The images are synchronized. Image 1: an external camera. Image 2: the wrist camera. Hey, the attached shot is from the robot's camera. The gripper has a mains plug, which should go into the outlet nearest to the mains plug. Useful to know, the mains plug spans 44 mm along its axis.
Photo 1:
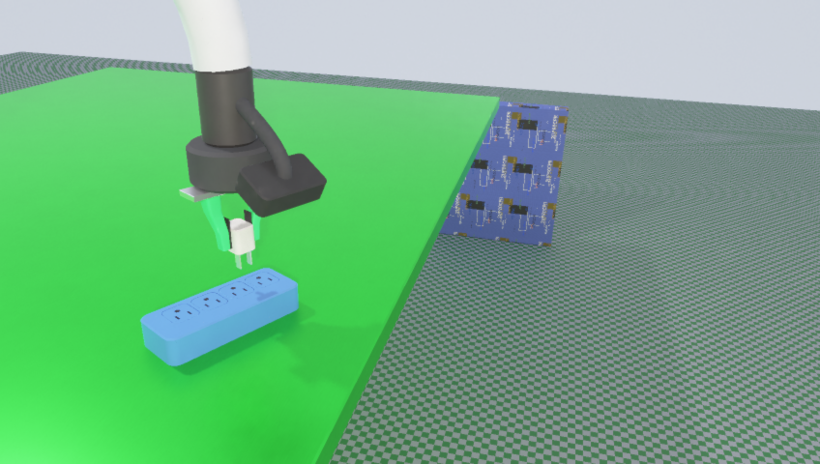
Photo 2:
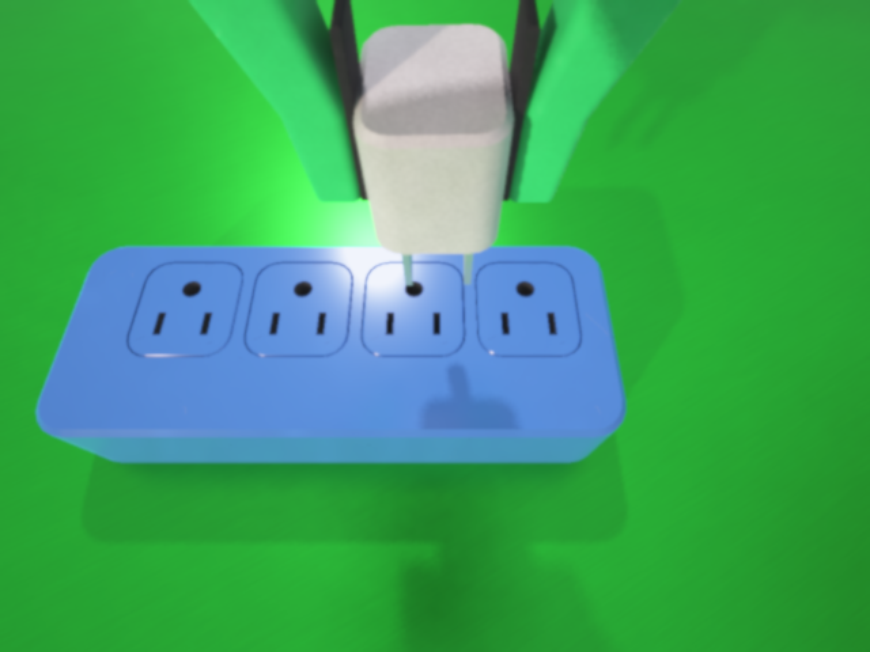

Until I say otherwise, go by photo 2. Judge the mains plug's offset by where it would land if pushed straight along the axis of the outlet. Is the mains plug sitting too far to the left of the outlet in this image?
No
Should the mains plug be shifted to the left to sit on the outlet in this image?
Yes
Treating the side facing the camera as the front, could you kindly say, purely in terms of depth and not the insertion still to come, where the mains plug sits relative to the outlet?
In front of it
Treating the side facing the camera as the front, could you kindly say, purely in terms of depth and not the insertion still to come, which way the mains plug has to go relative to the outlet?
Toward the back
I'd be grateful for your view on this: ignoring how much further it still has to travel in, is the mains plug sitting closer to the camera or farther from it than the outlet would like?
closer
